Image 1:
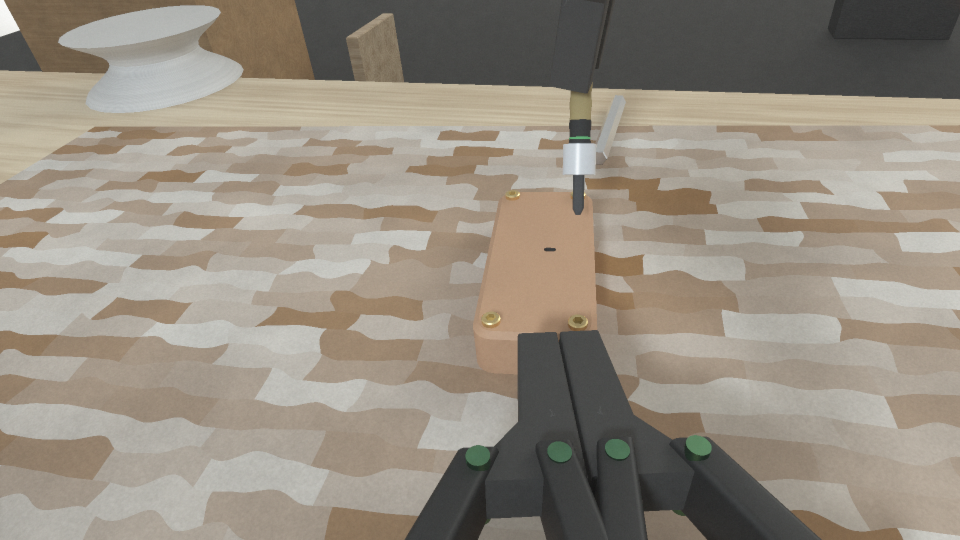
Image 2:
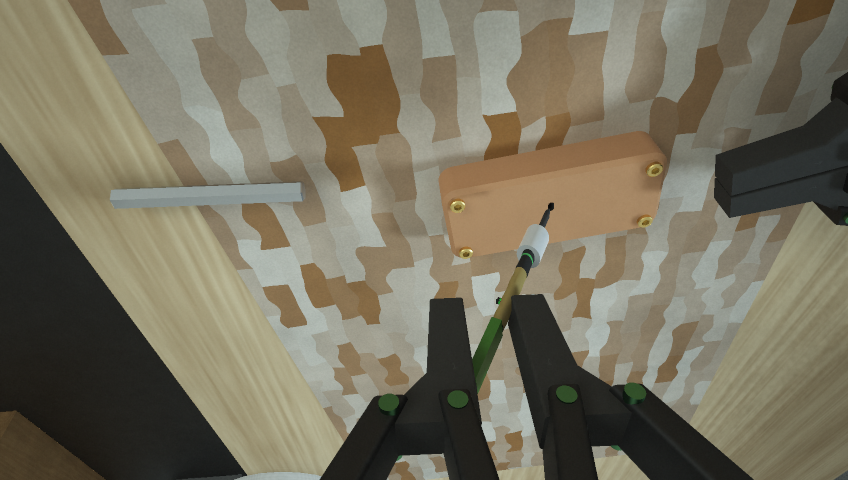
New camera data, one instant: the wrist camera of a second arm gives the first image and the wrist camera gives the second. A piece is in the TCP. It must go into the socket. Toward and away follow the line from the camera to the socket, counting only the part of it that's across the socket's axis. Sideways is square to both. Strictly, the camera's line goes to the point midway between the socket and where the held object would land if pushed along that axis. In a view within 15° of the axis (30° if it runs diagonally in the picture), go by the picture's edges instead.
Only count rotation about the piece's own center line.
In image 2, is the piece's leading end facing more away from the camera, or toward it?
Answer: Away
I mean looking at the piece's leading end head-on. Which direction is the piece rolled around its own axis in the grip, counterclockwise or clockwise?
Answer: Clockwise
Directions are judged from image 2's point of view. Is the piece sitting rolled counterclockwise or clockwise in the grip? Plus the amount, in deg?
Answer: Counterclockwise, 9°
